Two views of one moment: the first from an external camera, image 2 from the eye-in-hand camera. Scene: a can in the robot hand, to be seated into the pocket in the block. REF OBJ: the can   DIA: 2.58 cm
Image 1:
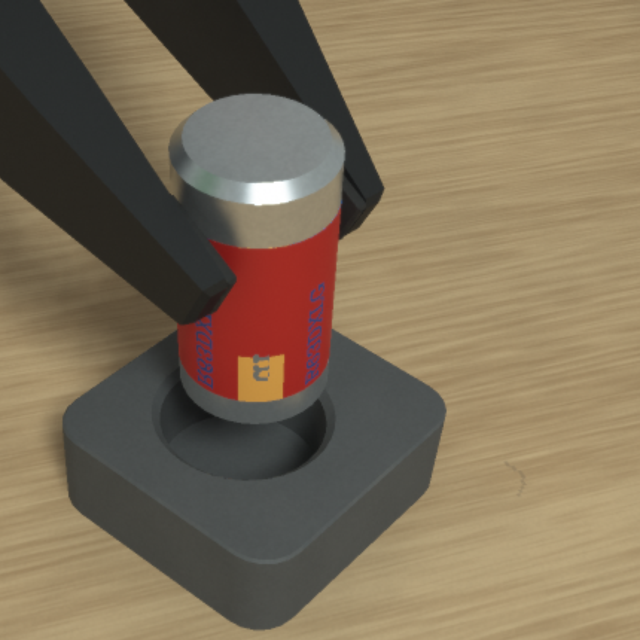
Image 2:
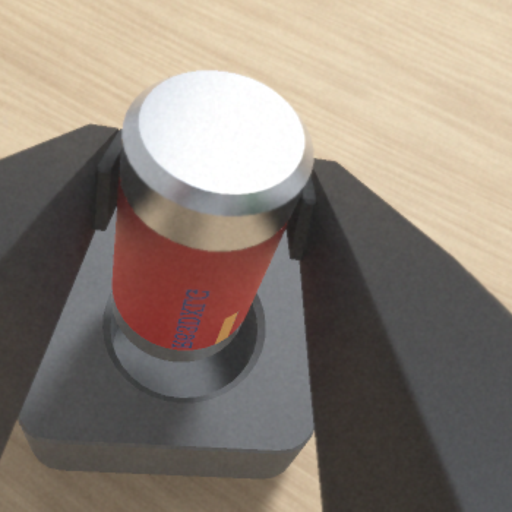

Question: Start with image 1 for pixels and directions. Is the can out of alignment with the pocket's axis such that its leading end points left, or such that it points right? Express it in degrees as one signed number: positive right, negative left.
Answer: 2
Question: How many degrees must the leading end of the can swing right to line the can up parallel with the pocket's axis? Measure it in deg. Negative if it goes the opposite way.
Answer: -2
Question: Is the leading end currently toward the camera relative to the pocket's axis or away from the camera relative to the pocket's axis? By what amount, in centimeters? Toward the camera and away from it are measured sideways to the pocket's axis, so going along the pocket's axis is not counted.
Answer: away, 0.1 cm
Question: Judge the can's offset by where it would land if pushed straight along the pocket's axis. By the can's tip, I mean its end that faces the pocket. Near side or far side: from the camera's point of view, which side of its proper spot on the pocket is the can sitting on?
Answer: Far side
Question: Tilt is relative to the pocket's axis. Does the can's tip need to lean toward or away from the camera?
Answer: It needs to lean toward the camera.
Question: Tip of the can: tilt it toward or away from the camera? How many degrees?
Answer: Toward, 3°
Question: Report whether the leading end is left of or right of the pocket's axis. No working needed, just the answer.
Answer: right
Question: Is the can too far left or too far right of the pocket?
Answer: right
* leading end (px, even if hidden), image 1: (253, 377)
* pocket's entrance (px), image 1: (244, 412)
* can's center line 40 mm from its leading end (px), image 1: (256, 188)
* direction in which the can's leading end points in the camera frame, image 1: [-0.04, 0.61, 0.79]
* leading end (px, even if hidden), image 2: (178, 300)
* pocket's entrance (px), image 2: (185, 319)
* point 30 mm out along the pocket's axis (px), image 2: (197, 237)
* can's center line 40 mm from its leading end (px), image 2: (211, 169)
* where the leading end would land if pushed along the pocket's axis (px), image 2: (176, 317)
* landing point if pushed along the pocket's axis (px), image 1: (251, 408)
